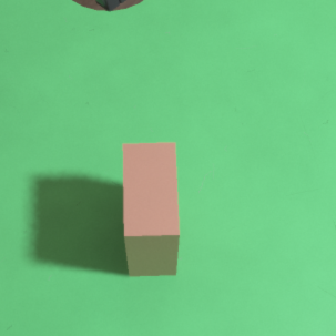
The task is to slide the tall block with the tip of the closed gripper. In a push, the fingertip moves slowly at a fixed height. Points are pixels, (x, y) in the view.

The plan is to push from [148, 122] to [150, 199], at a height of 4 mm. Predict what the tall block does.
It slides along with almost no turn.
